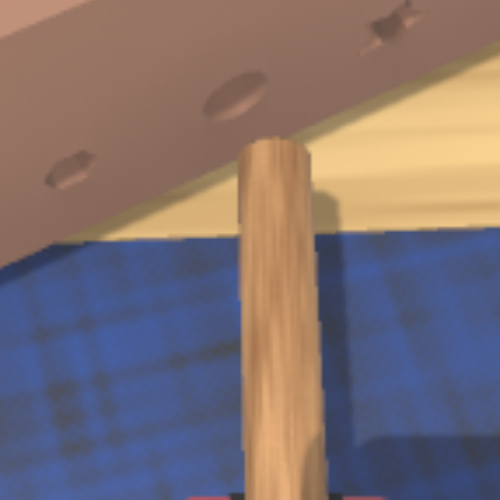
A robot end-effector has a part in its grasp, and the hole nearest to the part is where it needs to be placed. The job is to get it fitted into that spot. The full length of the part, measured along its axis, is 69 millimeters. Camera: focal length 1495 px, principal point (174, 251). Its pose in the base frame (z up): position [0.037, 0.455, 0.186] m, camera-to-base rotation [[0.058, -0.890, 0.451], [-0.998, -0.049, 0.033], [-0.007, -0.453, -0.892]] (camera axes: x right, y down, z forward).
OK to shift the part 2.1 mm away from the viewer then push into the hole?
No. Swing the part's tail end 25° to the right and 11° away from the viewer, pivoting on its tip. Then make that move, and guide it straight in.
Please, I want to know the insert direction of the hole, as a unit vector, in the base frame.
[0.86, 0.51, 0.00]
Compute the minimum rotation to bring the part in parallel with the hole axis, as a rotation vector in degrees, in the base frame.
[1, -1, 27]
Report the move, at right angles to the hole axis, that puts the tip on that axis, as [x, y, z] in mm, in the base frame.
[0.2, -0.3, -2.1]
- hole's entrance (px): (235, 96)
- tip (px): (273, 150)
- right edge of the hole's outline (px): (267, 76)
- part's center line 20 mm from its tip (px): (278, 294)
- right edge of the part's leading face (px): (299, 145)
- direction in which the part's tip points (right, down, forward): [0.00, -0.88, 0.47]
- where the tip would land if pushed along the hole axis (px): (234, 88)
